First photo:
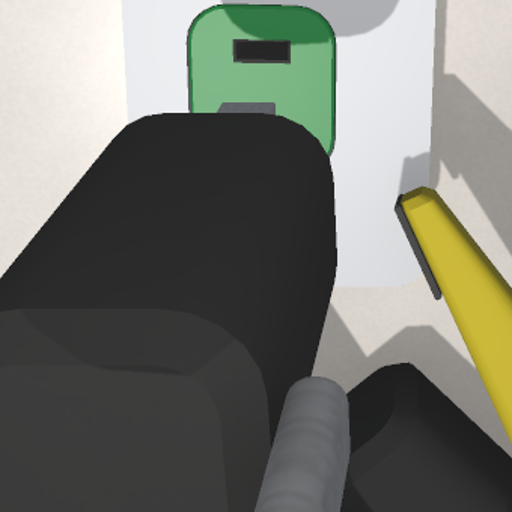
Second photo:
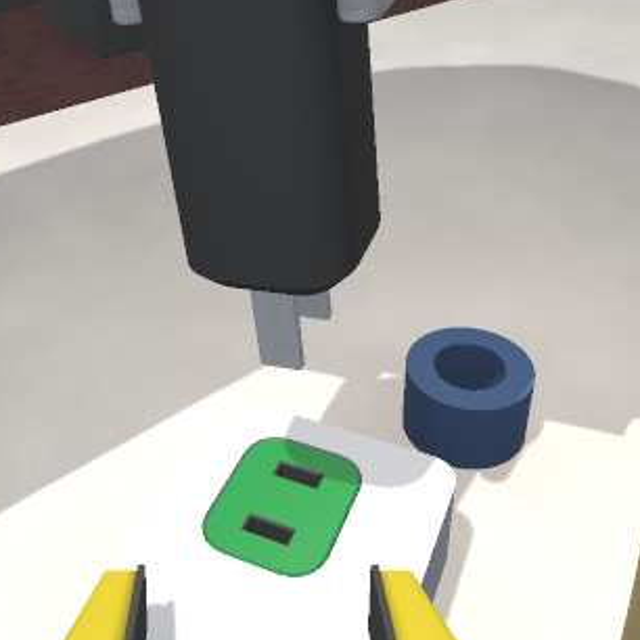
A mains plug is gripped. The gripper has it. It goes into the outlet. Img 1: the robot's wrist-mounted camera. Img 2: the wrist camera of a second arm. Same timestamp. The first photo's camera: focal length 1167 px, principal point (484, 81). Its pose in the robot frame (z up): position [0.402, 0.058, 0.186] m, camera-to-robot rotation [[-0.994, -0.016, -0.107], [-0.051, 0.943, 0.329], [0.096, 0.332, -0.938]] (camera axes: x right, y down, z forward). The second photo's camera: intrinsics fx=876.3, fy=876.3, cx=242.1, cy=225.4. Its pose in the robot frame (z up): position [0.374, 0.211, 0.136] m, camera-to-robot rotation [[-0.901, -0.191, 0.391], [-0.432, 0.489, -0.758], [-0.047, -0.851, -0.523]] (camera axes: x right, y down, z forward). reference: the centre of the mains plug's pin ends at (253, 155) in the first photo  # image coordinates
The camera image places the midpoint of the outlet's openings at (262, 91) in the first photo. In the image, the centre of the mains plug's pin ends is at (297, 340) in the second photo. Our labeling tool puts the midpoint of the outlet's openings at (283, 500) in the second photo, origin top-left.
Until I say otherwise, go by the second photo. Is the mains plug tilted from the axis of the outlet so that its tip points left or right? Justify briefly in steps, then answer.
Tip at (297, 340)
50 mm back along its center line: (257, 16)
If it were straight, that would be at (292, 18)
The difference has a component of 35.1 px left
At about 8.14 px/mm, that's 35.1 / 8.14 = 4.3 mm
Its back end leans asin(4.3 / 50) = 5° that way, so its tip points right
=> Right
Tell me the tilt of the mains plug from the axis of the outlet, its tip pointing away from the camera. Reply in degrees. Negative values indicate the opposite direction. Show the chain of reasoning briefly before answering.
Tip at (297, 340)
50 mm back along its center line: (257, 16)
If it were straight, that would be at (292, 18)
The difference has a component of 5.6 px farther from the camera
At about 2.62 px/mm, that's 5.6 / 2.62 = 2.1 mm
Its back end leans asin(2.1 / 50) = 2° that way, so its tip points closer to the camera
=> -2
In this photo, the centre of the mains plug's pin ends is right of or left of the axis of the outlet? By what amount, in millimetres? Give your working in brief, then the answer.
Tip at (297, 340), outlet at (283, 500)
Gap along the axis ≈ 32.4 mm
Pushed straight in, it lands at (300, 488)
Its miss has a component of 16.9 px right
Scale that way ≈ 5.9 px/mm
Offset = 16.9 / 5.9 = 2.9 mm
=> Right, 2.9 mm
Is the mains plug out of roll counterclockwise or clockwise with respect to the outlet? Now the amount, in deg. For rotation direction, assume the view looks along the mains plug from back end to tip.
Counterclockwise, 3°
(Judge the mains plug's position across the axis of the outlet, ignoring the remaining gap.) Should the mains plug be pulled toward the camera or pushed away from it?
pulled
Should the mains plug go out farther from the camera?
No
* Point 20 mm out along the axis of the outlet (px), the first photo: (250, 143)
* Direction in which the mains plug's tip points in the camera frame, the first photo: [0.00, -0.33, 0.95]
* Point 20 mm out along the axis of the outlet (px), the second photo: (281, 413)
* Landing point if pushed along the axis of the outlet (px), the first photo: (272, 70)
